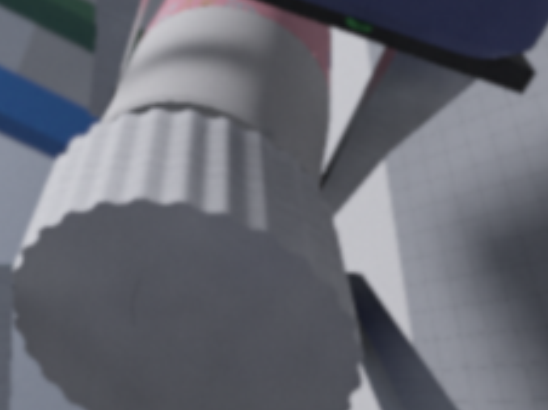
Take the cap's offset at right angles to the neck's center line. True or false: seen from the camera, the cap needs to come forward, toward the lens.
False
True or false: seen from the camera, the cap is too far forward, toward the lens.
True
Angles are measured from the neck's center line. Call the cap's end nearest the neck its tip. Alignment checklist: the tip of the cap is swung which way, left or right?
left
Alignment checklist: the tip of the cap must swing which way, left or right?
right
